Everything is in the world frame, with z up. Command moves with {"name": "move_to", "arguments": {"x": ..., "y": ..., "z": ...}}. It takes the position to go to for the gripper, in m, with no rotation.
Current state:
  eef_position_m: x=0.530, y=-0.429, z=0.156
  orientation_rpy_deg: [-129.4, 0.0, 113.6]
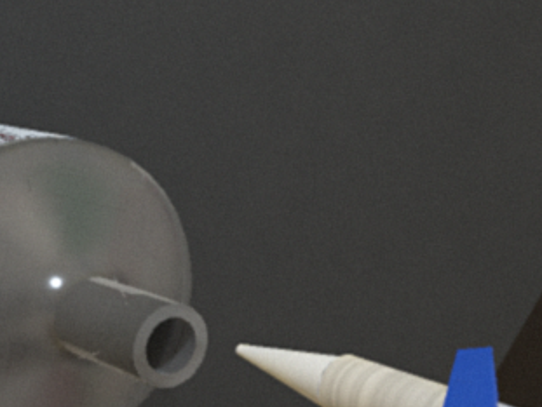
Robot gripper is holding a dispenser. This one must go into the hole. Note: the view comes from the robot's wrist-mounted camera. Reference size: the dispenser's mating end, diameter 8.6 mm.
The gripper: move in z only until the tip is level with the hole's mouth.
{"name": "move_to", "arguments": {"x": 0.530, "y": -0.429, "z": 0.148}}
